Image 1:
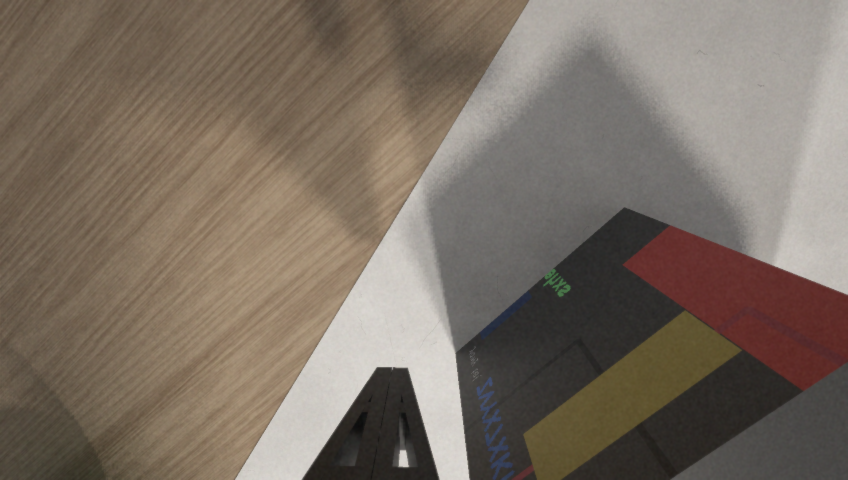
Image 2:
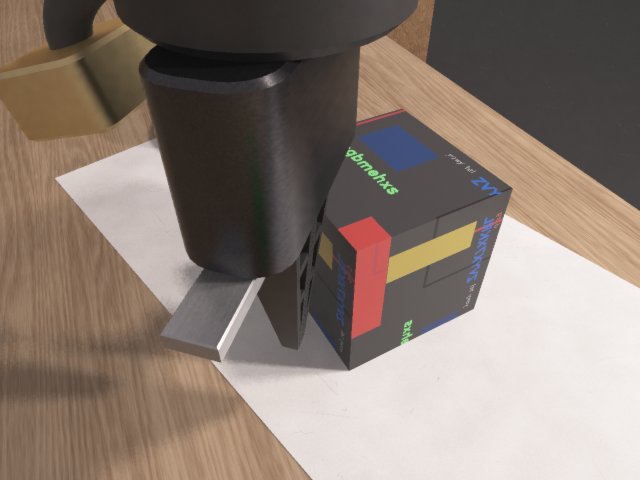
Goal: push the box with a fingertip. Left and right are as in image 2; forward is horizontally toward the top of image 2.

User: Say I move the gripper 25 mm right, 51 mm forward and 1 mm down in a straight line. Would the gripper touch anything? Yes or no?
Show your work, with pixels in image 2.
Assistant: Path of the gripper's tip: [293, 340] to [345, 258]
Height above the table: 47 mm to 46 mm
After 20 mm, a finger hits the box at [337, 228].
Answer: Yes
